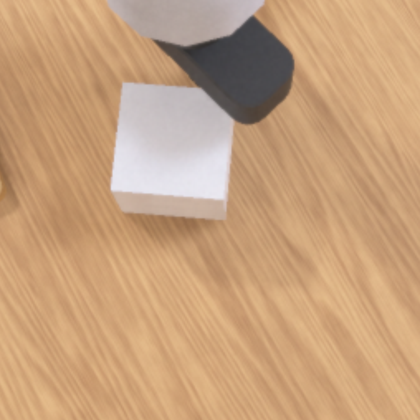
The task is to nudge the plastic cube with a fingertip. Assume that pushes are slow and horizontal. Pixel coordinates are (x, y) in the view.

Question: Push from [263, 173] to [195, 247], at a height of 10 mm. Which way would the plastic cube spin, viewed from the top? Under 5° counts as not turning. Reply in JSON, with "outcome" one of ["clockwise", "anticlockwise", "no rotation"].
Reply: {"outcome": "clockwise"}
